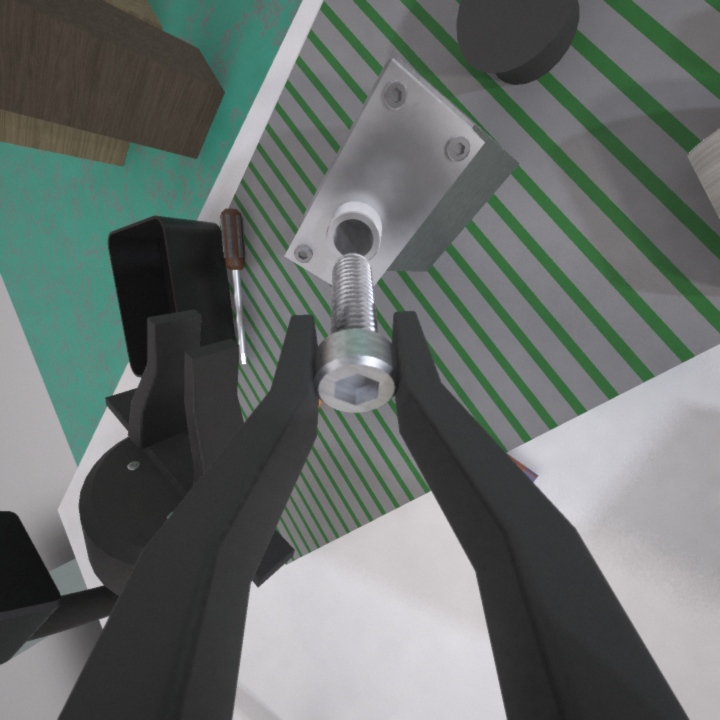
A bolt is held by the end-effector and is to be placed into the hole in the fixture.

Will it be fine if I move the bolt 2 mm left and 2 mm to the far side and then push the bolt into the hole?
Not yet. That move goes the wrong way. Swing the bolt's rear end 8° left and 4° to the near side, pivoting on its tip. Move the bolt 2 mm left and 2 mm to the near side. Then push it straight in.
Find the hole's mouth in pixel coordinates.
[353, 239]
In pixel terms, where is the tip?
[352, 270]
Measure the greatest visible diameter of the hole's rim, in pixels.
41 px
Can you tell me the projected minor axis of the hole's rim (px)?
39 px
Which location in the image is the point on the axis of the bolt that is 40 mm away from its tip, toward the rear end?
[355, 367]
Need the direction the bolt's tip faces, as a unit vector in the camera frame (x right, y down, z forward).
[-0.05, -0.72, 0.69]
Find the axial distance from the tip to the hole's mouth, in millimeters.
16 mm
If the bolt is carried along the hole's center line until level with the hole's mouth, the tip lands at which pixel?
[356, 247]
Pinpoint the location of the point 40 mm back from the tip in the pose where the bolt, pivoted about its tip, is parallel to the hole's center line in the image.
[333, 353]
